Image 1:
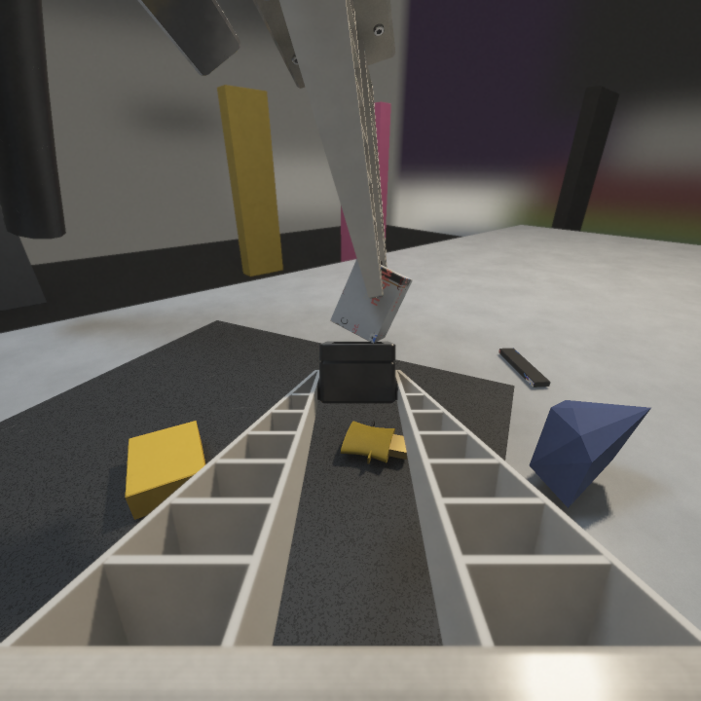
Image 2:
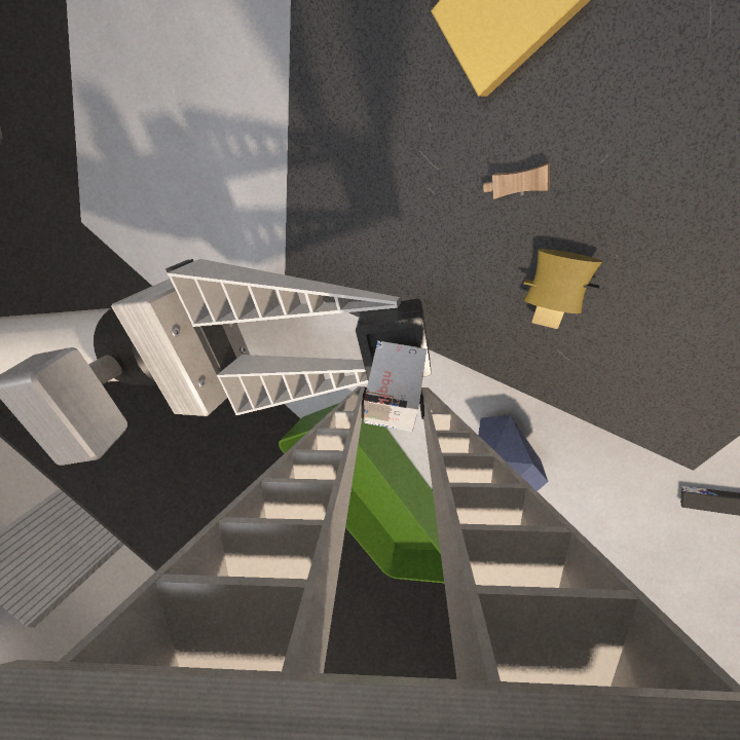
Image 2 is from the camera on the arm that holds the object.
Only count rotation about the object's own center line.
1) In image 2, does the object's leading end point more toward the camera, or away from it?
away
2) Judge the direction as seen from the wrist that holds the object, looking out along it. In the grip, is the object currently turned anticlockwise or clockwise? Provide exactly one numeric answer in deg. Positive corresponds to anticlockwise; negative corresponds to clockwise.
-3
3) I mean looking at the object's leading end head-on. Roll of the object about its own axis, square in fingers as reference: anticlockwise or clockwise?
anticlockwise
